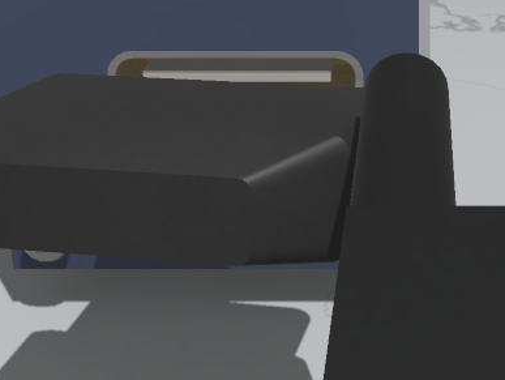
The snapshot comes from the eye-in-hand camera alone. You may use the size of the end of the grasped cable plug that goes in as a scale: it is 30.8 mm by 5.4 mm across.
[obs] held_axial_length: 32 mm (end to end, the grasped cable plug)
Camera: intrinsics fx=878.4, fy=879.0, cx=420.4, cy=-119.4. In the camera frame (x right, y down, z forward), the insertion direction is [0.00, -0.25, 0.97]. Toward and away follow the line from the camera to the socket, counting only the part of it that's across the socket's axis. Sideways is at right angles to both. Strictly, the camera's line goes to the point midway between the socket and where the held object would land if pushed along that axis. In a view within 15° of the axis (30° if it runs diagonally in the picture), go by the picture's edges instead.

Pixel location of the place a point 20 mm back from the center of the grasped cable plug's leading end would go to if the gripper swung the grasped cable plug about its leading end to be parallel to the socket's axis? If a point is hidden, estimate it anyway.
(199, 208)

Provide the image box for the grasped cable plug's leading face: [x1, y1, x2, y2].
[117, 76, 369, 133]

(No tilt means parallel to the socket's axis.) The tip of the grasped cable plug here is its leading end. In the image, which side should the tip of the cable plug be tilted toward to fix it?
Left

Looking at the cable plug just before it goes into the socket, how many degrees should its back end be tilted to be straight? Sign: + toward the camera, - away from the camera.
-9°

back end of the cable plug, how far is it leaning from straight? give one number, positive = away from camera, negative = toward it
-9°

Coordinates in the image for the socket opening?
(235, 78)

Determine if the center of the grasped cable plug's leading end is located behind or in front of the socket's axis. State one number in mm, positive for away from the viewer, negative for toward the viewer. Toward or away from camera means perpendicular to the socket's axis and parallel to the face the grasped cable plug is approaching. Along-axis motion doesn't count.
-3.4

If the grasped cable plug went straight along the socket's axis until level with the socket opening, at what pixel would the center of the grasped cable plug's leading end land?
(258, 62)

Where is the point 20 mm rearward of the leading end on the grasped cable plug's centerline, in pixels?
(171, 162)

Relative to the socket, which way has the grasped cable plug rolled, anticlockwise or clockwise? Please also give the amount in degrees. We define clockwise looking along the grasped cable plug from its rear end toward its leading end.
0°

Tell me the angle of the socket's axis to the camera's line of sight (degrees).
29

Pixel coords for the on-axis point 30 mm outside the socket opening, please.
(173, 222)

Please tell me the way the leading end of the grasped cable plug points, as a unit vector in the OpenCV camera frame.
[0.13, -0.02, 0.99]
